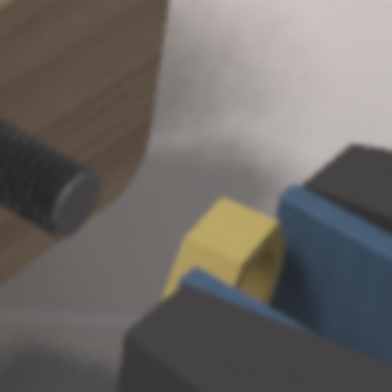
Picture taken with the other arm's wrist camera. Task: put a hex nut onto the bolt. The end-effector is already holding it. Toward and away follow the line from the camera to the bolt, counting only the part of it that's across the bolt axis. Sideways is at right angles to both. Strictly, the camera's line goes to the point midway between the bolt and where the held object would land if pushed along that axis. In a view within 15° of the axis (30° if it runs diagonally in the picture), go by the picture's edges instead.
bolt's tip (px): [78, 206]
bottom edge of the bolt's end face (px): [58, 239]
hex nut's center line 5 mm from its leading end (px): [252, 289]
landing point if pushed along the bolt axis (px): [84, 201]
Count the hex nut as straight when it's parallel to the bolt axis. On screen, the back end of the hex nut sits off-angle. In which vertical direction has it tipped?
Up
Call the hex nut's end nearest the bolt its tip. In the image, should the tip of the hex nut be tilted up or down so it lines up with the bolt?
up
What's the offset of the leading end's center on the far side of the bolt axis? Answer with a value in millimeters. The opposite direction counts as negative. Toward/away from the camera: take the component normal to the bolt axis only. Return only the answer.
0
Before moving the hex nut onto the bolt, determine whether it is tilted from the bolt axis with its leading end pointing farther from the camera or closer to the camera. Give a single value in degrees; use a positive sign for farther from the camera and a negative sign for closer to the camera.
-5
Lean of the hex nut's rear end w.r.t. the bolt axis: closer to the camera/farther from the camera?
farther
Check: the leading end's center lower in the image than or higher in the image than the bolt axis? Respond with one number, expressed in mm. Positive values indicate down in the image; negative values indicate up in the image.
-1
